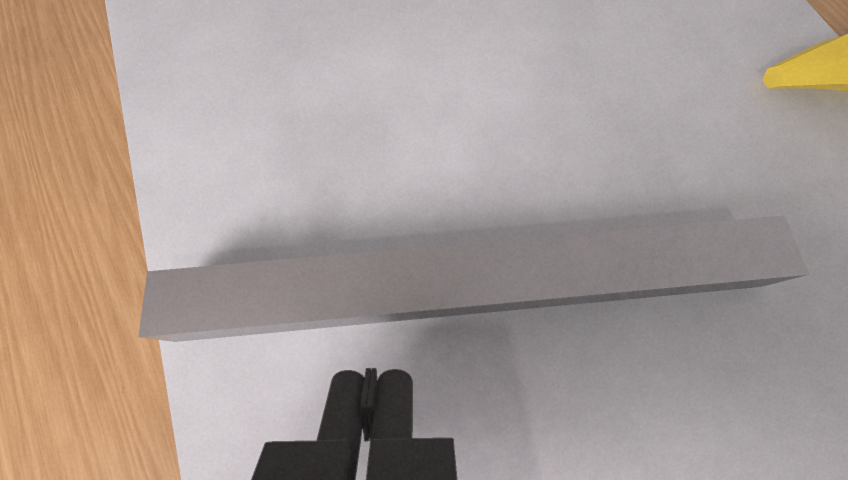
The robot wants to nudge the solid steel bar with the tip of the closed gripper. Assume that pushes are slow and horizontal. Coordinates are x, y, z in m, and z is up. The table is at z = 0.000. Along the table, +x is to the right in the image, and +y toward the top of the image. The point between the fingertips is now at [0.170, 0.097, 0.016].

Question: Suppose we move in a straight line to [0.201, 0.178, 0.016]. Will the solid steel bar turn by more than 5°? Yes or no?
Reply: Yes

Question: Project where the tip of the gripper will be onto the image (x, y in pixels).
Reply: [459, 168]
